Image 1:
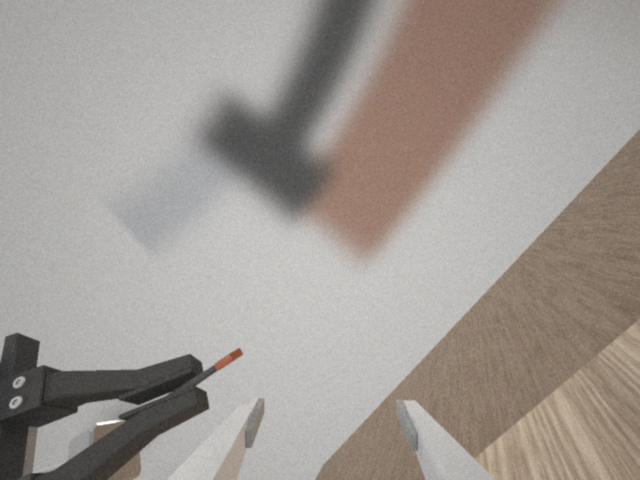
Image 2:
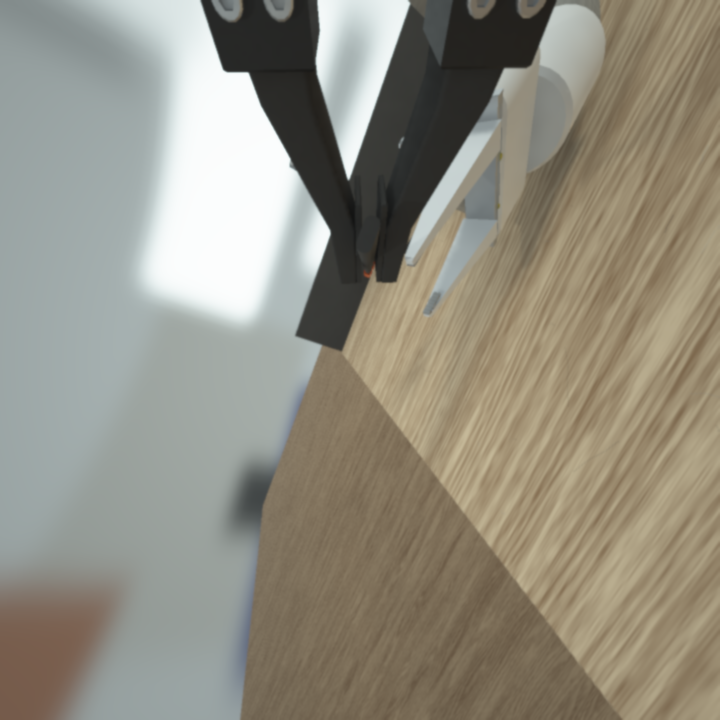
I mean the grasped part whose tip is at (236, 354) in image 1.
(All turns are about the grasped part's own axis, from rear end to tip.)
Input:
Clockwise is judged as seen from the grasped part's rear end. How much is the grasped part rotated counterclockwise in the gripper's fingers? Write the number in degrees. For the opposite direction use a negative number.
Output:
-22.9
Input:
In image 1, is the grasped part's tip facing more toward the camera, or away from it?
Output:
Toward
